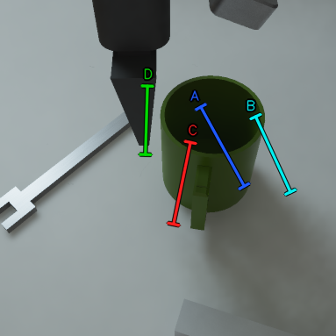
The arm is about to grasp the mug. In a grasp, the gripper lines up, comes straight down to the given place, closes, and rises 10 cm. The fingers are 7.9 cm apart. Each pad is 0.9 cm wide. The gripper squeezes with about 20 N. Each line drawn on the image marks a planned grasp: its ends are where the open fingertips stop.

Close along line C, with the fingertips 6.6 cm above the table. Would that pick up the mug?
Yes
